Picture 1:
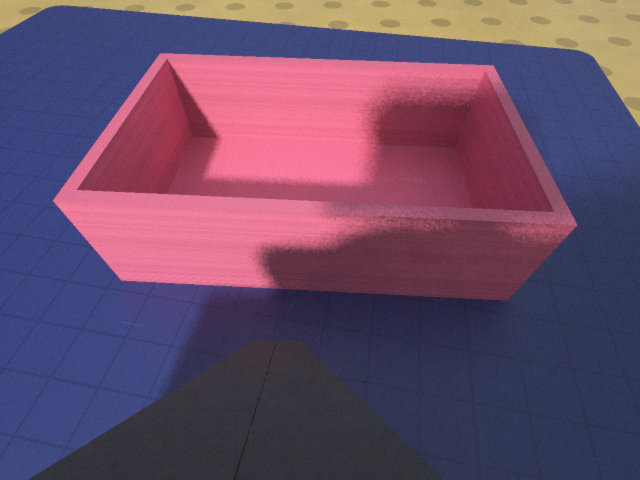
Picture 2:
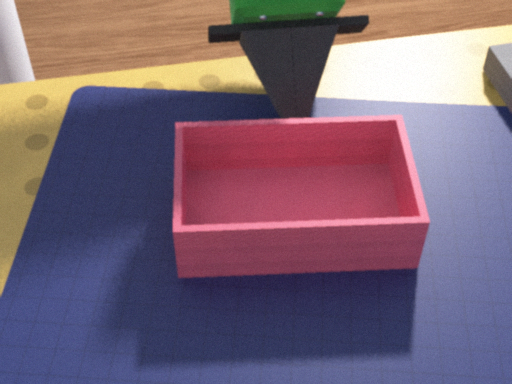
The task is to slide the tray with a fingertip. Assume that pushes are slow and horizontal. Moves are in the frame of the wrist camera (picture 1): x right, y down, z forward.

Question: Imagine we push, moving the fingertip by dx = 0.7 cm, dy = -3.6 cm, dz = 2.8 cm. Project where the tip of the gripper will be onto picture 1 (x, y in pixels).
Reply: (308, 227)

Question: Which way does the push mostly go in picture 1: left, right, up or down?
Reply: up

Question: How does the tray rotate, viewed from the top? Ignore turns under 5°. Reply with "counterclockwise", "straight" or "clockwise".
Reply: straight
